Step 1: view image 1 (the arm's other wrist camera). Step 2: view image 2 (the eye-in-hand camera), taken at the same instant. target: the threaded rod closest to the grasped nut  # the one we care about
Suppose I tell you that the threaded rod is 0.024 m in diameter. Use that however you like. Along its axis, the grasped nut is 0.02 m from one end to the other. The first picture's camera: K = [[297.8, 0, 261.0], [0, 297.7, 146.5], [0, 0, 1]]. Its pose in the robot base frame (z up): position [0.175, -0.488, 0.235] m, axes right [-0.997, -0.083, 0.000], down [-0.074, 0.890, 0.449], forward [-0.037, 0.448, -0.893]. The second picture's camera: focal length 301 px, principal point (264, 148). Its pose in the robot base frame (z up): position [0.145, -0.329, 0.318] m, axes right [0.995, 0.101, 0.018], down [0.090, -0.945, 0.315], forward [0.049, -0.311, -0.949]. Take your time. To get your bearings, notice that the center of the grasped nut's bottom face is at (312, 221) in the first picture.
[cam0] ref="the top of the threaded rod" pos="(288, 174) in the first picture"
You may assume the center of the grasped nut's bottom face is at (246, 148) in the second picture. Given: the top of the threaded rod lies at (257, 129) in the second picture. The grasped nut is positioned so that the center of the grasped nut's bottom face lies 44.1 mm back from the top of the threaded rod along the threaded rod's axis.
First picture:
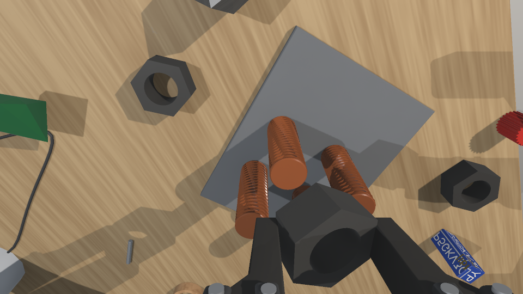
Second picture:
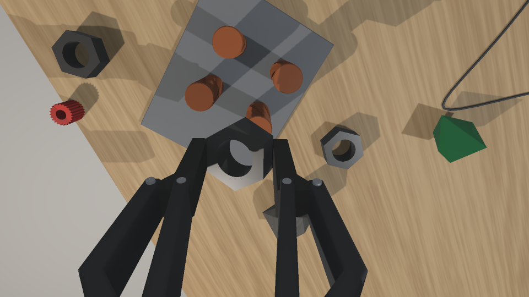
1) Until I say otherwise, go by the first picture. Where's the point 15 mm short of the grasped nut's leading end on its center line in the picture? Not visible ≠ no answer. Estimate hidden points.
(329, 242)
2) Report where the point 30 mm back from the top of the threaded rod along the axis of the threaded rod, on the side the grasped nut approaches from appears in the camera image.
(293, 205)
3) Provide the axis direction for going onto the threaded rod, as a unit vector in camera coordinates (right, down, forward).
[0.00, -0.45, 0.89]
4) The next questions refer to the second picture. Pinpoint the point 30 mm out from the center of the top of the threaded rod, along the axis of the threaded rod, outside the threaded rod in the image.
(257, 140)
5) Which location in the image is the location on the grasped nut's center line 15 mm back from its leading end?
(237, 155)
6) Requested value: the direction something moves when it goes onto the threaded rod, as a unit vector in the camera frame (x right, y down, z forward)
[-0.02, -0.31, 0.95]
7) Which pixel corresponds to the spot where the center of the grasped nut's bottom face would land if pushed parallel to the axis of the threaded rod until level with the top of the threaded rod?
(248, 131)
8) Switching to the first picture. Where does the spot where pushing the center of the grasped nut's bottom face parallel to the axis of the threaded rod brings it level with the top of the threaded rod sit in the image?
(301, 172)
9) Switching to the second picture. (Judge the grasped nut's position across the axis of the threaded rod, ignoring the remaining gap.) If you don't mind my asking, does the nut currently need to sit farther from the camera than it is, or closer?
closer
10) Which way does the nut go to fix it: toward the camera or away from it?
Toward the camera, 2 mm.
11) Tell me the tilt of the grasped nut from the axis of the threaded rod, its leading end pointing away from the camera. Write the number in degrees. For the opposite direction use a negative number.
-2
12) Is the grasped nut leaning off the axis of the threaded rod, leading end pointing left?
No
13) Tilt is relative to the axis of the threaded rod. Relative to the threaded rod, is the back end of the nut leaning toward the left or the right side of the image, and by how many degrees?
Toward the left side, 19 degrees
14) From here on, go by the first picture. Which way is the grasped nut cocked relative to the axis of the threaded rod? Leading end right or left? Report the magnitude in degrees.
19° left
